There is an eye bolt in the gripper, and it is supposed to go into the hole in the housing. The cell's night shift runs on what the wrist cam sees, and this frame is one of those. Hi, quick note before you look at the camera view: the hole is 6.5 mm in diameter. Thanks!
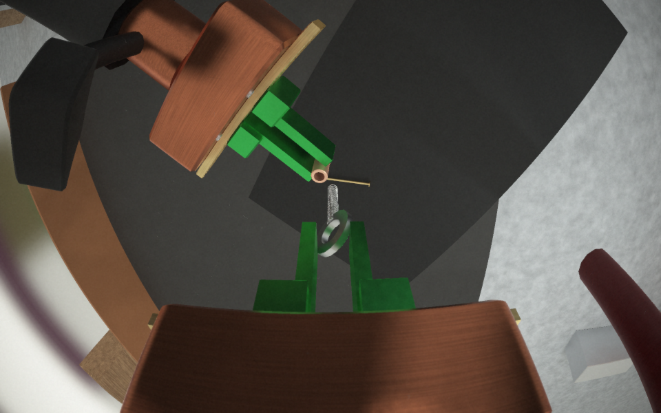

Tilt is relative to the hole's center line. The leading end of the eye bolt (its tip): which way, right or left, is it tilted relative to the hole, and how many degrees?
Left, 4°
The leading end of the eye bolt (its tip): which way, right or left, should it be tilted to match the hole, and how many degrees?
Right, 4°
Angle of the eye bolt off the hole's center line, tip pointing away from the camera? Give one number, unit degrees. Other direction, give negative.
+9
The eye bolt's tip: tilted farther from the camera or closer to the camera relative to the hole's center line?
Farther
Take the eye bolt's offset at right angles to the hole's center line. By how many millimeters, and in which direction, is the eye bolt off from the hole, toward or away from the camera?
4.9 mm away from the camera
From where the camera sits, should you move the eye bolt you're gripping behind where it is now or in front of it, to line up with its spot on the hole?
In front
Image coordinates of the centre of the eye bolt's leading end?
(332, 188)
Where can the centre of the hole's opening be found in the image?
(319, 176)
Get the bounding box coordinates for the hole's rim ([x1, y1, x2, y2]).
[313, 172, 324, 181]
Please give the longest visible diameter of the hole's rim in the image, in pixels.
11 px
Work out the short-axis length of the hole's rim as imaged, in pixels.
9 px
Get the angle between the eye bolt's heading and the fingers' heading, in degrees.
0 degrees
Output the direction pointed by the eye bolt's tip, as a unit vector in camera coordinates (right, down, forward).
[0.00, -0.55, 0.84]
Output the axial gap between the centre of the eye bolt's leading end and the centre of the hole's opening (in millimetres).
2.8 mm
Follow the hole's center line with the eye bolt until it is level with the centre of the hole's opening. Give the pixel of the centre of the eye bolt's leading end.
(333, 185)
